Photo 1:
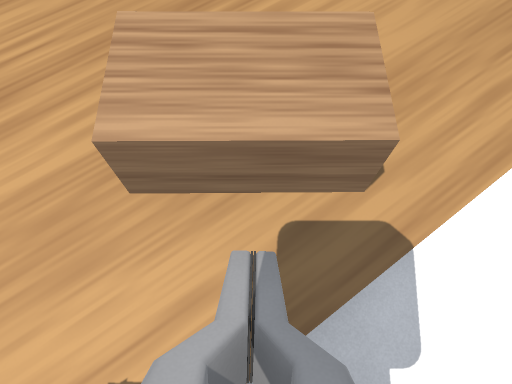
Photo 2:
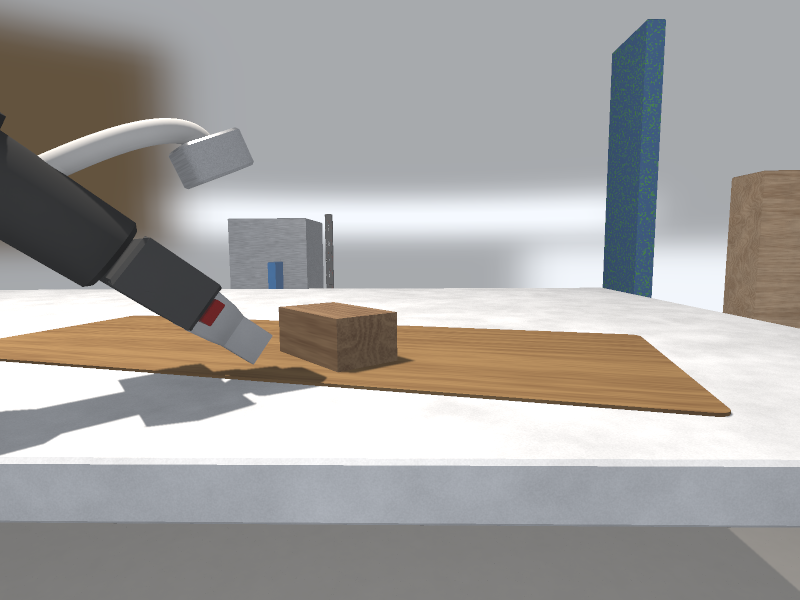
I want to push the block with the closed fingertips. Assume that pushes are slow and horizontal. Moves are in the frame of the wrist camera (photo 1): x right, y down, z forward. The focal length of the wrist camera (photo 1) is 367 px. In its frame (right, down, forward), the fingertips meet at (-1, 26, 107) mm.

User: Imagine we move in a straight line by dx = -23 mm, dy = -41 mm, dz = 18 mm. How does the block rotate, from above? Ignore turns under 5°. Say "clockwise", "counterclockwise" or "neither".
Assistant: clockwise
